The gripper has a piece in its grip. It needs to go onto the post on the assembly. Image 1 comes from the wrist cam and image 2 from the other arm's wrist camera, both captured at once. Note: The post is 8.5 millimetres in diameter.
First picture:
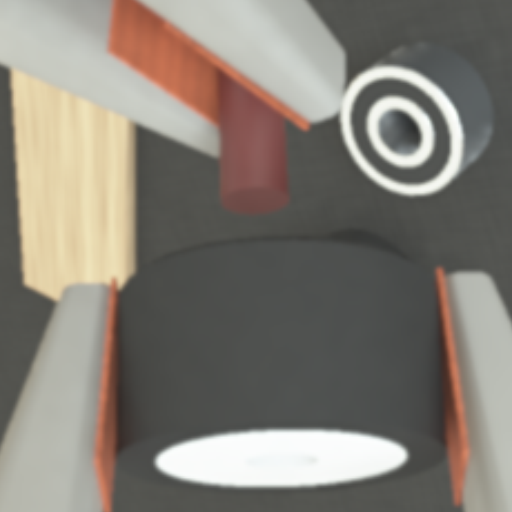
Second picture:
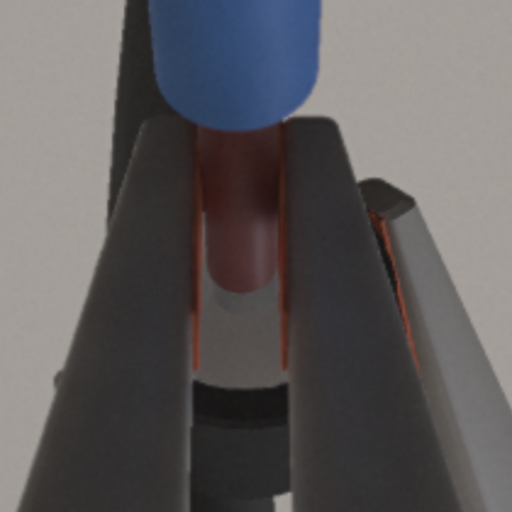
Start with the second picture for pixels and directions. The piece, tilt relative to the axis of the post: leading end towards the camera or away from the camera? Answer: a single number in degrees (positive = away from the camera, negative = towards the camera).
0.9
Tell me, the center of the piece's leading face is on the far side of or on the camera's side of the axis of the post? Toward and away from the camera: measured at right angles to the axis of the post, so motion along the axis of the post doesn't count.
Far side
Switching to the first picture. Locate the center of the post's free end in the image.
x=255, y=201
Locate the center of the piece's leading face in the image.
x=277, y=292
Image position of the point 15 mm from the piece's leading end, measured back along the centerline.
x=280, y=410
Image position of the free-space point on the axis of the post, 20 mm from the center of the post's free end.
x=261, y=354
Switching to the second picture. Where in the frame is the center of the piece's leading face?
x=244, y=285
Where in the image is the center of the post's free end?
x=242, y=262
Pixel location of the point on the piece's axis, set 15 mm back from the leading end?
x=244, y=343
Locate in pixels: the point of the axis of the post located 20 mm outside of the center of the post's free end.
x=244, y=342
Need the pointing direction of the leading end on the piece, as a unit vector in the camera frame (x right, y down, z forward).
[0.00, -0.62, -0.78]
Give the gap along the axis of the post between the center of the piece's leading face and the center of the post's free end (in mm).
11.3
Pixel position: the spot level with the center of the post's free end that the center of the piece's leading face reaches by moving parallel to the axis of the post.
x=243, y=237
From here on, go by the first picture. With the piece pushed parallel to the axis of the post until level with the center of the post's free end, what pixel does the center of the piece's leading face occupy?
x=273, y=208
